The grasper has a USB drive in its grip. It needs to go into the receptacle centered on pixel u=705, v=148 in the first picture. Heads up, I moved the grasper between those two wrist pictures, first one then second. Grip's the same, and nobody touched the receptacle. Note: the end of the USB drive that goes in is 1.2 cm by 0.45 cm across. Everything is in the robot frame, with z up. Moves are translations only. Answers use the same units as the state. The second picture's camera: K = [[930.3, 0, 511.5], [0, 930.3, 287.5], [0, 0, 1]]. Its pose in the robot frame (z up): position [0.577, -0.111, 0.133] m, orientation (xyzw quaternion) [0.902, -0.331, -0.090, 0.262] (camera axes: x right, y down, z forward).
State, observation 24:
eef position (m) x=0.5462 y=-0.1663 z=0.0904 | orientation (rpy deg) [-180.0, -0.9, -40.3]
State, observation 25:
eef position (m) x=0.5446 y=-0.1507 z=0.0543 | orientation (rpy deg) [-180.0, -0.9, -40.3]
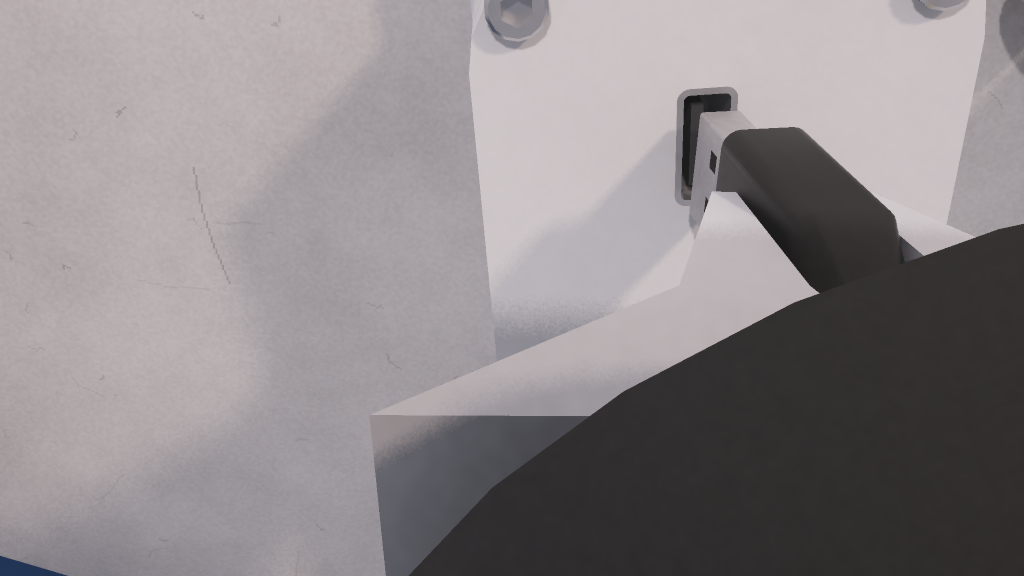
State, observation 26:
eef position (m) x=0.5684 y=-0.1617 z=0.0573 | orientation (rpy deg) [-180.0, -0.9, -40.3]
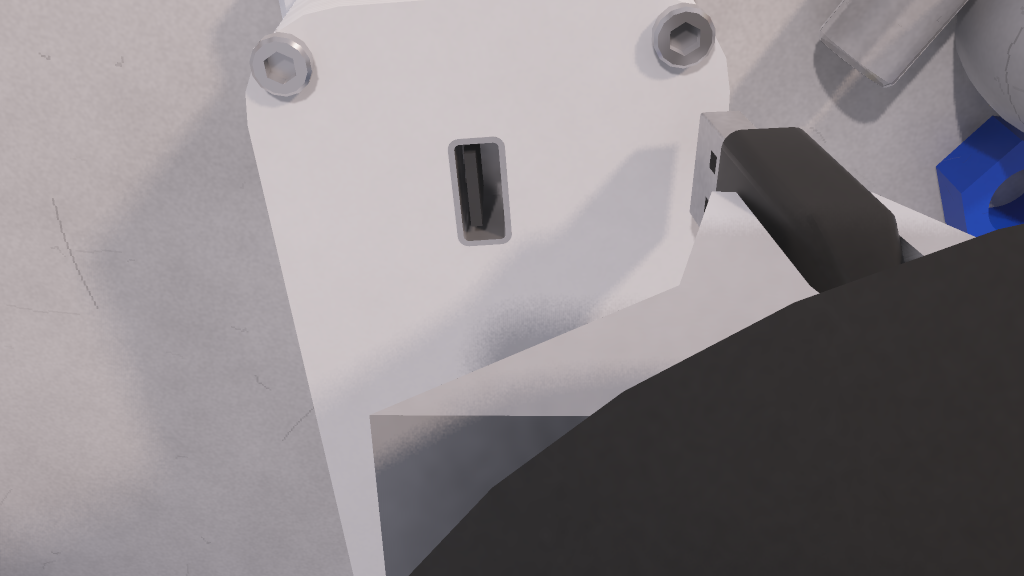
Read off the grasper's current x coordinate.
0.5684
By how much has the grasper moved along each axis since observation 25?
x=0.0238 y=-0.0110 z=0.0030
